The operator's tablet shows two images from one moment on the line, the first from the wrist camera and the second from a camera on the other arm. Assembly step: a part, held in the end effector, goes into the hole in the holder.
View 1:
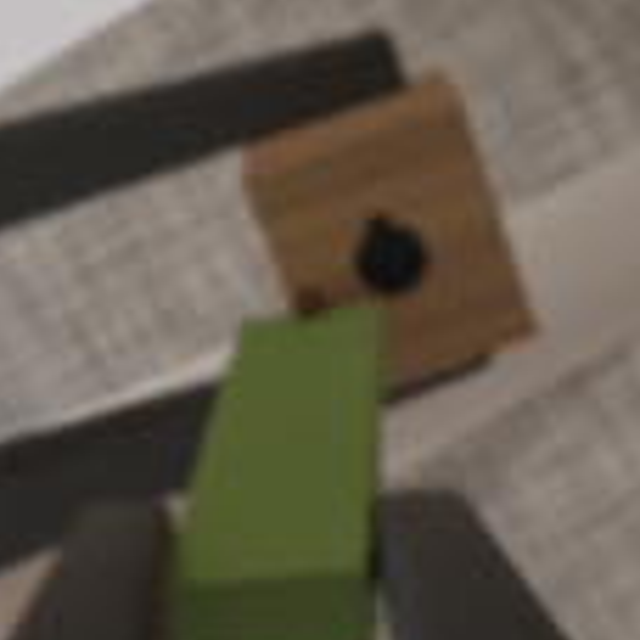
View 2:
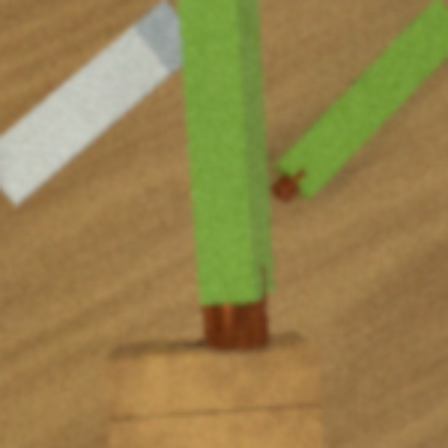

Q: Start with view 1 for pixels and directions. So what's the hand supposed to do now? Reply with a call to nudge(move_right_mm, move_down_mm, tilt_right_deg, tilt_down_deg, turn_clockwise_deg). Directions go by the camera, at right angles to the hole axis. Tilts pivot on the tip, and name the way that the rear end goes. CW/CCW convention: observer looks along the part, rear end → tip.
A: nudge(6.6, -5.8, 3, -1, -13)
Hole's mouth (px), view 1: (391,260)
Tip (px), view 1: (315,326)
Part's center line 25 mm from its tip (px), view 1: (301,416)
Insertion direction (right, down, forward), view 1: [-0.01, -0.33, 0.94]
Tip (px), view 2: (241,345)
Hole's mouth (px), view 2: (209,343)
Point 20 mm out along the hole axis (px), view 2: (195,155)
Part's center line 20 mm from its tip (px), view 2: (228,141)
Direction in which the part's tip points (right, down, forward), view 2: [0.06, 0.96, 0.26]
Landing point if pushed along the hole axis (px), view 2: (242,348)
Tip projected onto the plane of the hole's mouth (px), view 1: (315,326)
